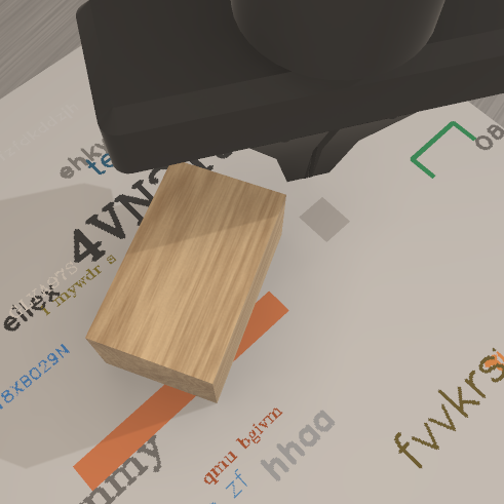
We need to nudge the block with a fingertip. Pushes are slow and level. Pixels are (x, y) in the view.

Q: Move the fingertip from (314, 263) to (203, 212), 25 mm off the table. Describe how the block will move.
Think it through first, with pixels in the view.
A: In the view, it goes mostly left.
The center of mass is at (194, 280). Projected to the push's height, it's at (192, 269).
The push's line passes above the center of mass.
Pushing left, above the center of mass, turns it counterclockwise.
Answer: It slides, and turns counterclockwise by about 40° (seen from above).
